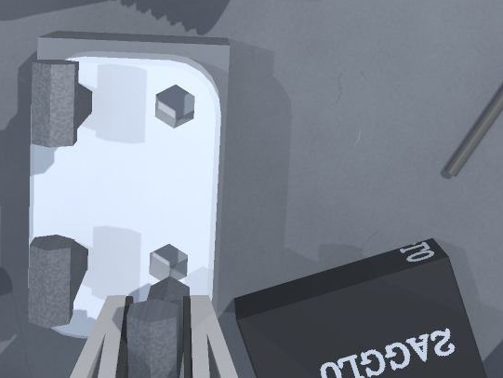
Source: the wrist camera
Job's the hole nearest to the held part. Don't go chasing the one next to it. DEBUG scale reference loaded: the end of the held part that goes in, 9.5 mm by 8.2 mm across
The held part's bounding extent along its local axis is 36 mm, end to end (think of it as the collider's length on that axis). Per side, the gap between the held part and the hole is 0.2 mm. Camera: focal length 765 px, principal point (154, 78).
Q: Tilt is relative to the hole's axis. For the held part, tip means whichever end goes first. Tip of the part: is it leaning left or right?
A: Right.
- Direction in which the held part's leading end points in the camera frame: [0.11, -0.13, 0.99]
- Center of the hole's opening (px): (168, 264)
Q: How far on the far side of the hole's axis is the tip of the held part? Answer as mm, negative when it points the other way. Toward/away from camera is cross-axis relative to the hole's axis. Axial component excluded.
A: 2.1
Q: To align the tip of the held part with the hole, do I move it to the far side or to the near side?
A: Near side
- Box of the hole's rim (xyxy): [149, 244, 187, 284]
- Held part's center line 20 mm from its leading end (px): (160, 340)
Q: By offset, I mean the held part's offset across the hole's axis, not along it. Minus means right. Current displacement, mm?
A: -1.3 mm
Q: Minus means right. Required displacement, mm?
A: 1.3 mm
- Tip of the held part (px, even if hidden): (170, 296)
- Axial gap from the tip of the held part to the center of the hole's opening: 12.1 mm
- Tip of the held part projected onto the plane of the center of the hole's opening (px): (173, 274)
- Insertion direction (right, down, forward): [0.07, -0.13, 0.99]
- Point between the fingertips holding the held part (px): (158, 332)
